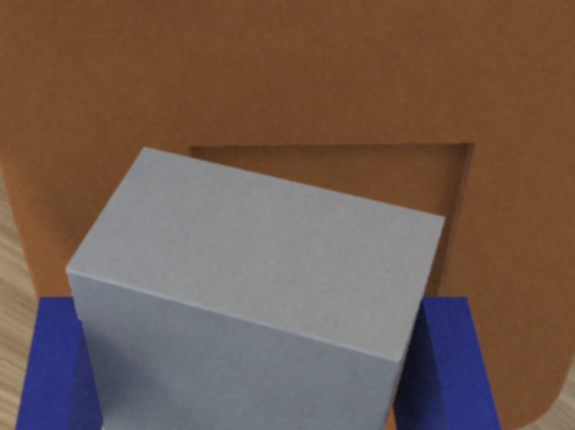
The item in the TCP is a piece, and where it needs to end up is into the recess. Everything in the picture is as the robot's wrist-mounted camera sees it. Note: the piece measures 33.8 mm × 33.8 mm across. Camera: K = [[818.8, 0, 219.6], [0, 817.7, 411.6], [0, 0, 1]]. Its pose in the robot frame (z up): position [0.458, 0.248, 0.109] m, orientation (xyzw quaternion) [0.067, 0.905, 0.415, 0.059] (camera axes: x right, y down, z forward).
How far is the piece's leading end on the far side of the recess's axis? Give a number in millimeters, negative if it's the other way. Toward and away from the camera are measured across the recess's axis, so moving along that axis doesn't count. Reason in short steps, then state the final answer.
Leading end at (281, 286), recess at (322, 257)
Gap along the axis ≈ 20.6 mm
Pushed straight in, it lands at (282, 190)
Its miss has a component of 69.0 px nearer to the camera
Scale that way ≈ 5.62 px/mm
Offset = 69.0 / 5.62 = 12.3 mm
So: -12.3
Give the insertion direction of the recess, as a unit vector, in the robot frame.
[0.00, 0.00, -1.00]
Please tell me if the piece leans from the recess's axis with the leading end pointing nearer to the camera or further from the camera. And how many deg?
5° nearer
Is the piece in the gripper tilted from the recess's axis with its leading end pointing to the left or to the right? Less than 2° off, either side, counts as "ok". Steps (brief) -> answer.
Leading end at (281, 286)
20 mm back along its center line: (226, 411)
If it were straight, that would be at (281, 408)
The difference has a component of 55.5 px to the left
At about 9.06 px/mm, that's 55.5 / 9.06 = 6.1 mm
Its rear end leans asin(6.1 / 20) = 18° that way, so its leading end points to the right
So: Right
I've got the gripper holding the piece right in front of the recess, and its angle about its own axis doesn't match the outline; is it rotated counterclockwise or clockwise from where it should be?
It's rotated 3° clockwise from where it should be.
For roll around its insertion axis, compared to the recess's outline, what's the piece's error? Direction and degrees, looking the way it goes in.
Clockwise 3°
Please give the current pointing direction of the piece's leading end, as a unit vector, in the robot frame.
[-0.31, -0.06, -0.95]
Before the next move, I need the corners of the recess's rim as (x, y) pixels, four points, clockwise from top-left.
(188, 146), (475, 143), (431, 347), (204, 346)
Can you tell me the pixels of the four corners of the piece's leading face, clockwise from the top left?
(145, 145), (445, 215), (392, 402), (165, 337)
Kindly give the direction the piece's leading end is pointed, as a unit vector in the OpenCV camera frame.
[0.35, -0.78, 0.52]
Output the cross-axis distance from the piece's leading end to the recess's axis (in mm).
13.5
